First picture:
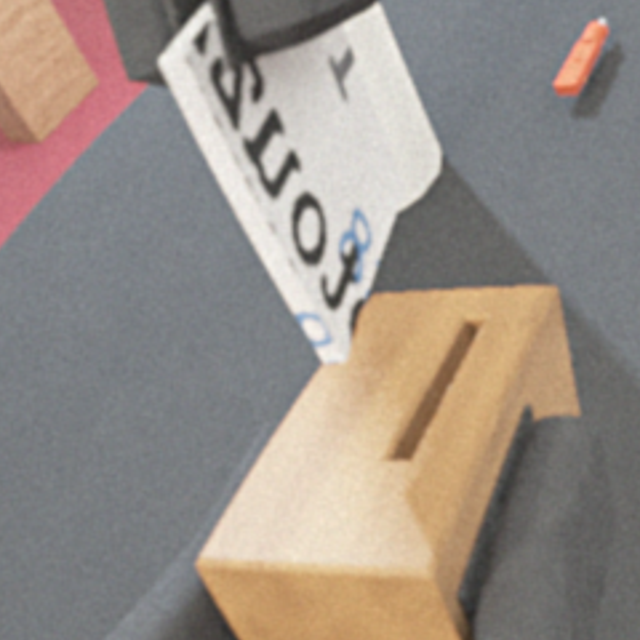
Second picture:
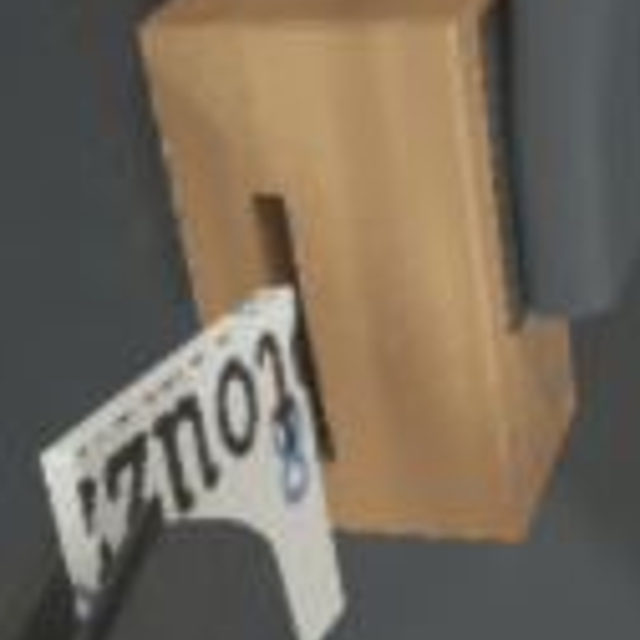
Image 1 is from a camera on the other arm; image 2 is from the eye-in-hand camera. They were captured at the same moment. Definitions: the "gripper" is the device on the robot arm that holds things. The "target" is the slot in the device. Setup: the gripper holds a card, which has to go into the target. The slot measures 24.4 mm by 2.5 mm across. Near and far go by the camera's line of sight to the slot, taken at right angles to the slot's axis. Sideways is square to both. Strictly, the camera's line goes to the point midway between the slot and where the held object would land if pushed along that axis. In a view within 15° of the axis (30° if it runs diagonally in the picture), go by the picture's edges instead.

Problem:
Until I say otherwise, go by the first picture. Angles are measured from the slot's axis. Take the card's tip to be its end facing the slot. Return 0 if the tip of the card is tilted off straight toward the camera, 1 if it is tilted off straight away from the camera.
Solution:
1
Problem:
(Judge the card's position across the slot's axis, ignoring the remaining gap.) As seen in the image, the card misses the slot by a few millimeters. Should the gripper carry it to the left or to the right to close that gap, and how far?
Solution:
To the right, 4.0 mm
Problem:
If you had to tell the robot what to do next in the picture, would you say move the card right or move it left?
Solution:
I'd say move it right.
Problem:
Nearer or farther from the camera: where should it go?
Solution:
nearer
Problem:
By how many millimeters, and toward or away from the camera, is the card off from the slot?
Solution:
3.7 mm away from the camera.
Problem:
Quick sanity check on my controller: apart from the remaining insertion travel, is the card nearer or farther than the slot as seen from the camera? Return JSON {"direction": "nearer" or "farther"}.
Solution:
{"direction": "farther"}
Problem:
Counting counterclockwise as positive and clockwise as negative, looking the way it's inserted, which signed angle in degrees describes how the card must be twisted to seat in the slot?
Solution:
-4°
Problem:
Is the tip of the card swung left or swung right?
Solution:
It's swung right.
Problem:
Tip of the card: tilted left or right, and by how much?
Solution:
Right by 9°
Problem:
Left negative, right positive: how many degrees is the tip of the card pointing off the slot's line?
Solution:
9°
